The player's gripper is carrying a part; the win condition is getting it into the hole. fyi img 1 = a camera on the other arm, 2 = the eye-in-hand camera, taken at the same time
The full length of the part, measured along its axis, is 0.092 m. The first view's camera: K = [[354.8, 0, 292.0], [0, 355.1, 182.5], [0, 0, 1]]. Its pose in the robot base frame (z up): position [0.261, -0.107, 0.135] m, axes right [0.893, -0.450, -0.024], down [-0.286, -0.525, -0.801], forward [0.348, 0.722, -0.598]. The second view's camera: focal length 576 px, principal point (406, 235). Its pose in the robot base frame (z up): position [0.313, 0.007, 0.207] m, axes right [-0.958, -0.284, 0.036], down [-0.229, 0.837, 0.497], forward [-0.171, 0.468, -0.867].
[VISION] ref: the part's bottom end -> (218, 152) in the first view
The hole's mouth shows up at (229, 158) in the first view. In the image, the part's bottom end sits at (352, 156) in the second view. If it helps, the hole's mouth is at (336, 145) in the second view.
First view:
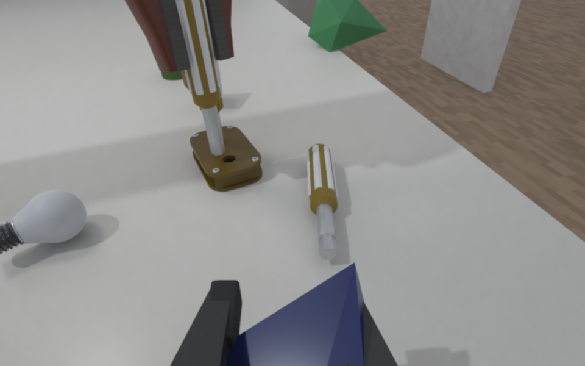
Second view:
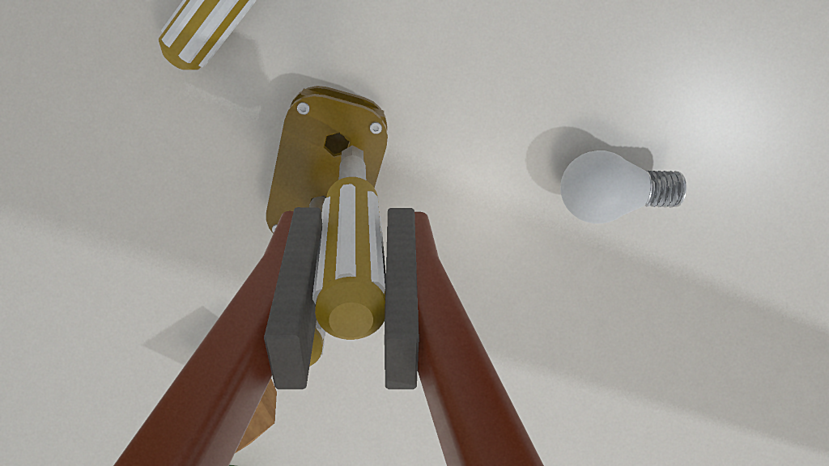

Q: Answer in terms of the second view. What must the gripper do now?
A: Swing the part's back end 2° left, pivoting on its tip. Twist it 16° clockwise, as seen from its back end. Shift the part 6.2 mm left and 0.7 mm closer to the camera. Then push it straight in.
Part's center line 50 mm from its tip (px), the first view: (201, 74)
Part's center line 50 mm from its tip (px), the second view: (352, 224)
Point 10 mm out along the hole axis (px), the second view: (334, 155)
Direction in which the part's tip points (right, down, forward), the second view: [-0.08, -0.49, 0.87]
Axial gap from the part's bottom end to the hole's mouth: 6.3 mm
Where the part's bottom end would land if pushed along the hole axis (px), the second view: (353, 149)
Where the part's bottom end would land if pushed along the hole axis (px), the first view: (219, 160)
